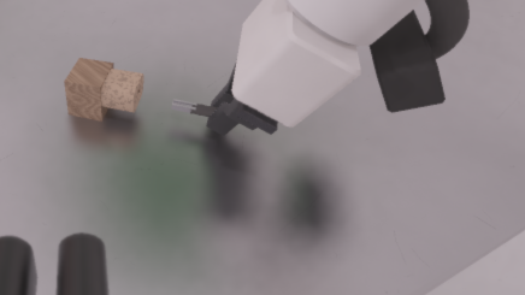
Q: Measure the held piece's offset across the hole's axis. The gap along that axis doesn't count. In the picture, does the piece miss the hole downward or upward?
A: It misses downward in the picture.
